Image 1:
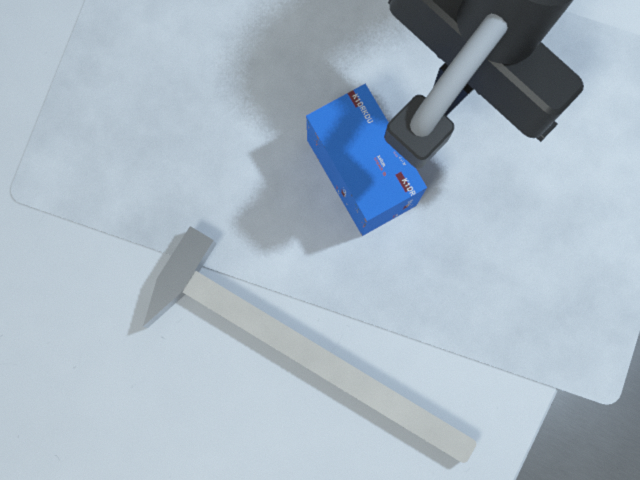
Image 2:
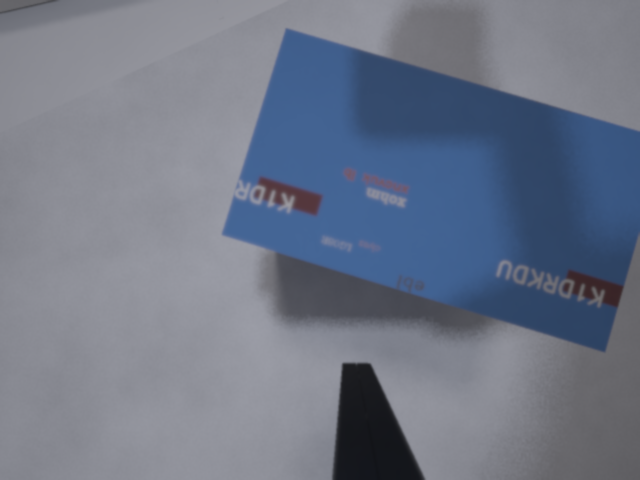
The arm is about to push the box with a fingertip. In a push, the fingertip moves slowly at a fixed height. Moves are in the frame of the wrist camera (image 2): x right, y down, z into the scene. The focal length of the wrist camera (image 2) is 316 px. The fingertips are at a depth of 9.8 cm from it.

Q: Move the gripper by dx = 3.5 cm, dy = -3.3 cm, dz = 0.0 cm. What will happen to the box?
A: It slides, and turns counterclockwise by about 20° (seen from above).
